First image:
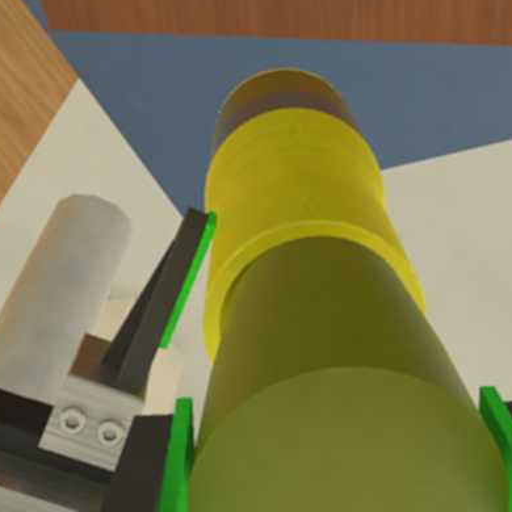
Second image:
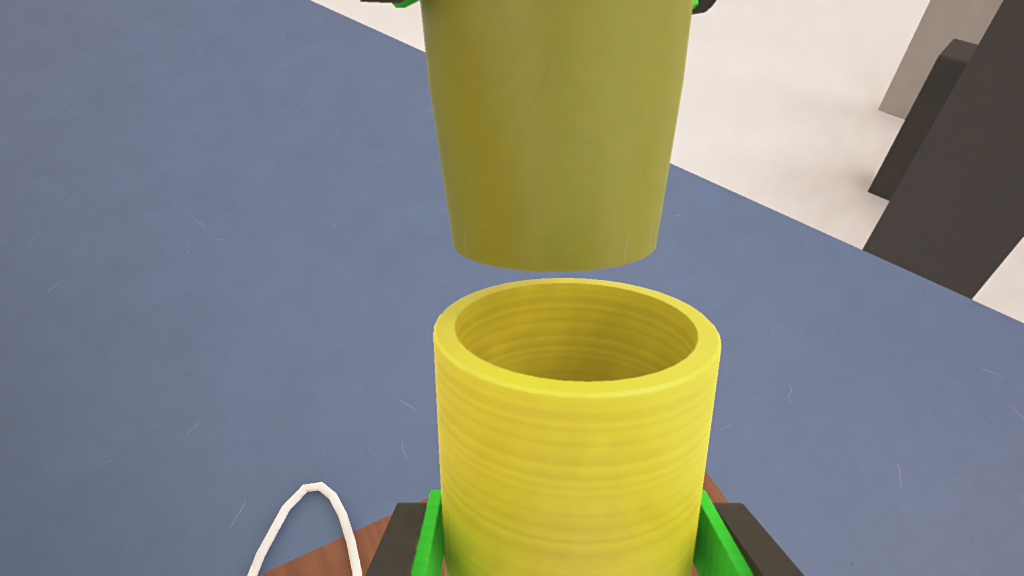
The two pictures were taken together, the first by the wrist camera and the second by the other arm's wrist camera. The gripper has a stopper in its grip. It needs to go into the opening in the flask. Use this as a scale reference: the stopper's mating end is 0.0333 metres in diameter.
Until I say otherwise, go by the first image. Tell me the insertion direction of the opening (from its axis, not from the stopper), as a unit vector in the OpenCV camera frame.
[-0.03, -0.26, 0.97]
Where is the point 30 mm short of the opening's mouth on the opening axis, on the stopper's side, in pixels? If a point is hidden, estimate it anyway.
[332, 432]
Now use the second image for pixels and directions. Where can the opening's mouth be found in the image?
[574, 323]
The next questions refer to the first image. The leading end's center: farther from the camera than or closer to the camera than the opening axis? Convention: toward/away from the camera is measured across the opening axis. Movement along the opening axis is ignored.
Closer
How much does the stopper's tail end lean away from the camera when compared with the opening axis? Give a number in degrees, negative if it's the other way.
-1
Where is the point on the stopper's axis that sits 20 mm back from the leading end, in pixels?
[330, 390]
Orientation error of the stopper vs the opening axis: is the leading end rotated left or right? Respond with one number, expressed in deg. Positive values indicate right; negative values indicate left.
1
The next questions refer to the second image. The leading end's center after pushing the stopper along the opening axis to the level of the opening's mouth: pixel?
[551, 306]
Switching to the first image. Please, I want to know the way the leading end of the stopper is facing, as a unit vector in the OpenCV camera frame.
[-0.02, -0.25, 0.97]
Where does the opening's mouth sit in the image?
[315, 326]
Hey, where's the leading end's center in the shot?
[319, 320]
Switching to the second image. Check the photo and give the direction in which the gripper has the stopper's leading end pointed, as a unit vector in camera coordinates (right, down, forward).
[0.02, 0.94, 0.34]
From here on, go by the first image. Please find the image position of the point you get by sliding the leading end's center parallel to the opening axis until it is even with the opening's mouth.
[314, 291]
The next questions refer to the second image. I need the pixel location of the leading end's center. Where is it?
[553, 240]
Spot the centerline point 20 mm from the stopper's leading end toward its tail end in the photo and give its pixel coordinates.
[554, 96]
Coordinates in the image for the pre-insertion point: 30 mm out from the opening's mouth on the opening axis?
[582, 102]
